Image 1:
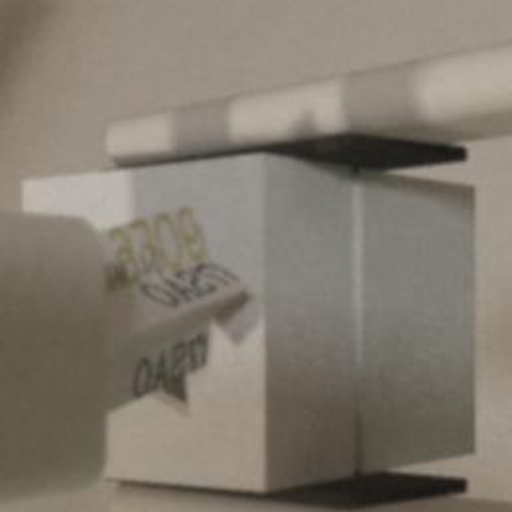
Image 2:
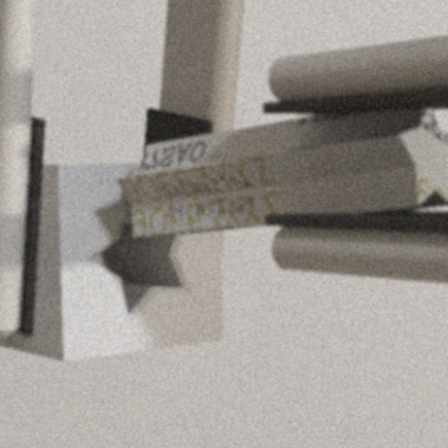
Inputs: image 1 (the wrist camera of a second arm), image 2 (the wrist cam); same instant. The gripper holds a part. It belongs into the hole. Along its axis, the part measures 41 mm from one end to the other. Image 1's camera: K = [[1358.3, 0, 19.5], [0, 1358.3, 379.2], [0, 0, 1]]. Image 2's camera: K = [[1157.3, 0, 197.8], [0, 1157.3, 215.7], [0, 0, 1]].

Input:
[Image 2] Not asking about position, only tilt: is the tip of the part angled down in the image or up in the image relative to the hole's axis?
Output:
down

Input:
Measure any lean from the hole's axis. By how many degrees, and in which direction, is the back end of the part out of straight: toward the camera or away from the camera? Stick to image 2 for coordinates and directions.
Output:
11°, away from the camera

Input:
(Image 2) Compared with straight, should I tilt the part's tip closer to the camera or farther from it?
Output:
Farther from the camera.

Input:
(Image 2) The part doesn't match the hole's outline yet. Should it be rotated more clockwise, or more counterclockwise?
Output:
It should be rotated more counterclockwise.

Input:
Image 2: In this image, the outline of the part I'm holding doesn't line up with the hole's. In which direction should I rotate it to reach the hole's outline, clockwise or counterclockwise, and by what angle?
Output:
Counterclockwise, 19°.

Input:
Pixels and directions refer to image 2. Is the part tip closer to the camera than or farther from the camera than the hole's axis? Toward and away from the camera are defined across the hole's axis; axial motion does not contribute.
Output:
closer

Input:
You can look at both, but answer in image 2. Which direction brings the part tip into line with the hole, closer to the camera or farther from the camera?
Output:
farther
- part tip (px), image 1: [175, 287]
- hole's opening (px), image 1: [135, 325]
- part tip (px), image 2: [150, 195]
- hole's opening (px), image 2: [145, 256]
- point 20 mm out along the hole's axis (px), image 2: [240, 264]
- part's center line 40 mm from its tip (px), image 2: [424, 157]
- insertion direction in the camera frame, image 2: [-0.61, -0.02, 0.79]
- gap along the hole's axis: 5.7 mm
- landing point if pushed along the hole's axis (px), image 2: [126, 195]
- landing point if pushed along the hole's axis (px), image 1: [217, 288]

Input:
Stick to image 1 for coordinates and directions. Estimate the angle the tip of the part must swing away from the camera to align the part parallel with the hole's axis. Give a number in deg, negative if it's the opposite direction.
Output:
-6
